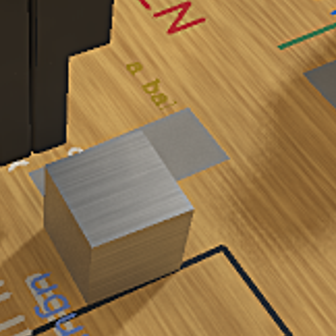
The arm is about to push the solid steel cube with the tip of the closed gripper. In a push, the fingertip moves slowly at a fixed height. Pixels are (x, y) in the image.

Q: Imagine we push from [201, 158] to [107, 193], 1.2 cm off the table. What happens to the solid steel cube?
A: It slides, and turns counterclockwise by about 20° (seen from above).
